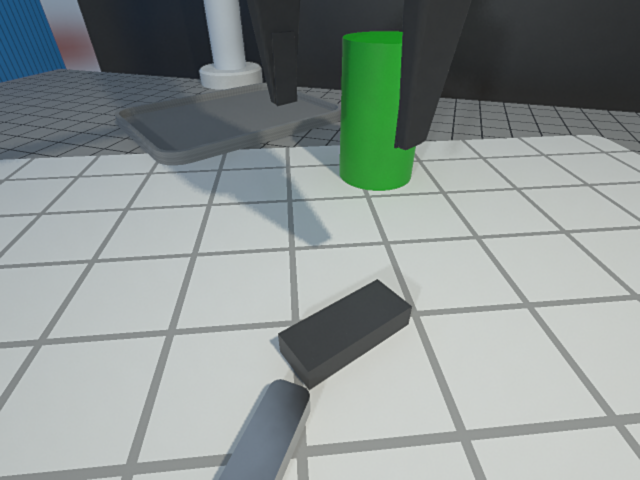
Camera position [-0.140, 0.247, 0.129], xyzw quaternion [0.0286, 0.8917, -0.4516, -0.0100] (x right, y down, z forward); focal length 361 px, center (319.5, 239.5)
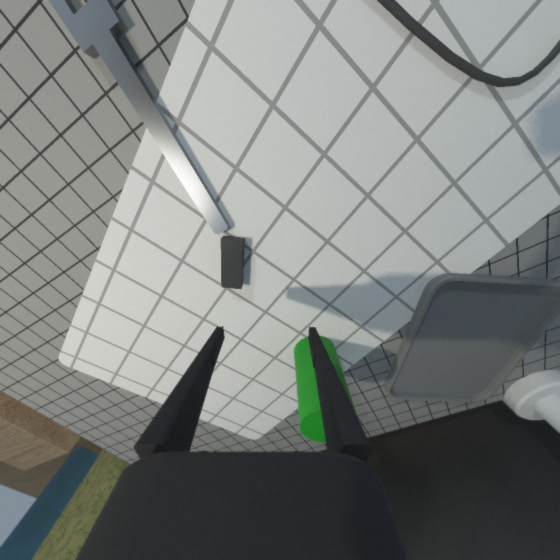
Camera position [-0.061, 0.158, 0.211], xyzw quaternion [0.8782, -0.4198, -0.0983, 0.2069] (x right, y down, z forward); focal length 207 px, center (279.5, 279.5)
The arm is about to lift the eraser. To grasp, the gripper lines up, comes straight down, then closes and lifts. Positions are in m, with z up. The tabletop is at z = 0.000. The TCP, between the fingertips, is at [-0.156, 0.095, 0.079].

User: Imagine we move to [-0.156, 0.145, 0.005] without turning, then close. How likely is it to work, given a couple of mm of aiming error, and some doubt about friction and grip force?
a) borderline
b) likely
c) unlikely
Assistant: b
